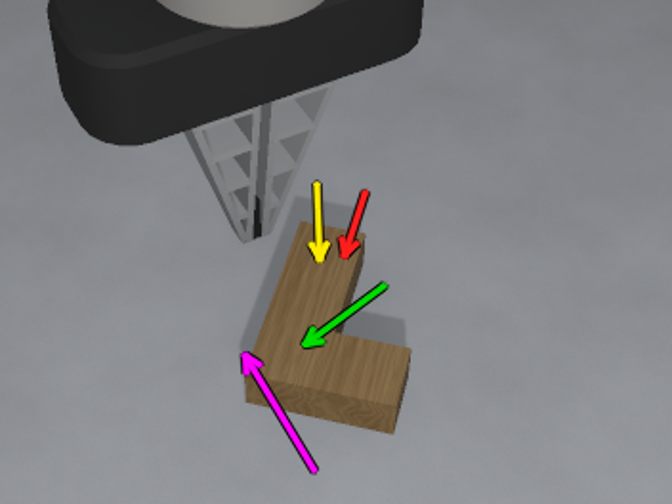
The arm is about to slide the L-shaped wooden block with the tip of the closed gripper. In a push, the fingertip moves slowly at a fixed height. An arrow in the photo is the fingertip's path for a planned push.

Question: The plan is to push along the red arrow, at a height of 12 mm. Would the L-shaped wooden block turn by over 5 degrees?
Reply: No.
